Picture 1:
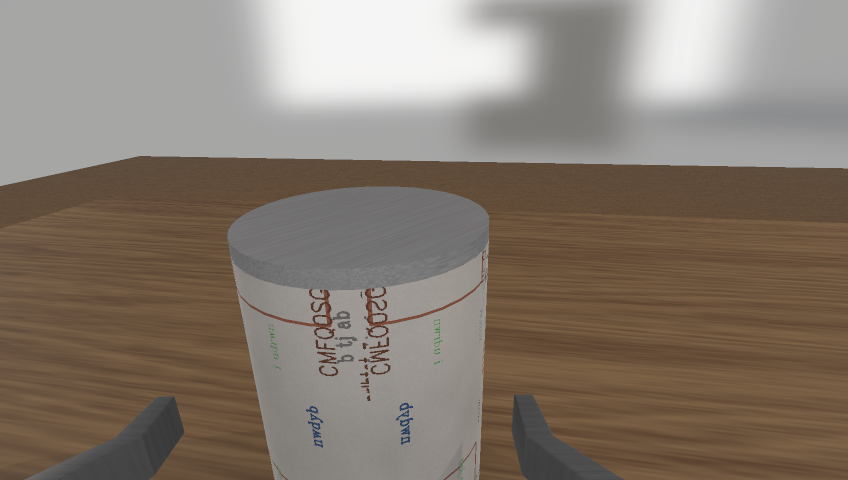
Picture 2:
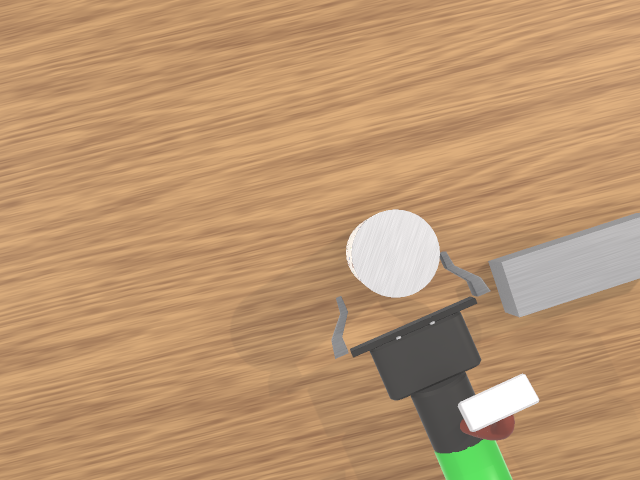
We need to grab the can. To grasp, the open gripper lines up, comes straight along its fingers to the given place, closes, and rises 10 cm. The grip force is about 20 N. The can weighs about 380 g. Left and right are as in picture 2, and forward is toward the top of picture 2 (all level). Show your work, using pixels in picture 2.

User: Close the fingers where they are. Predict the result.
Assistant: Open fingertips: (341, 296) and (439, 253)
Their height above the table: 54 mm
Way in: clear.
The fingers overlap it by 17 mm from their tips.
They meet a corner or a slope.
That's too steep for friction to hold.
Answer: It slips out as the fingers close.
